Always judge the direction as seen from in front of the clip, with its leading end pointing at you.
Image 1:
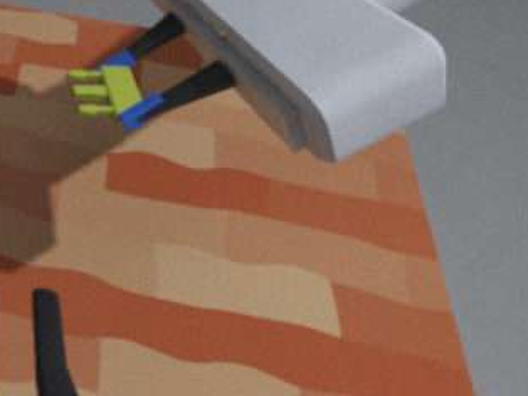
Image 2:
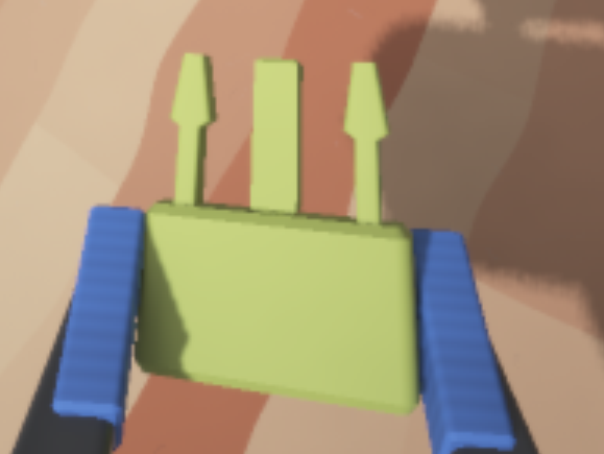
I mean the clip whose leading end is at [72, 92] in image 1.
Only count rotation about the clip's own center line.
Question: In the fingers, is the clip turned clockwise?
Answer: Yes
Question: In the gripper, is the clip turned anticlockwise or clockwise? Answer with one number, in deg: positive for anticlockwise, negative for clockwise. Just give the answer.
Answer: -15
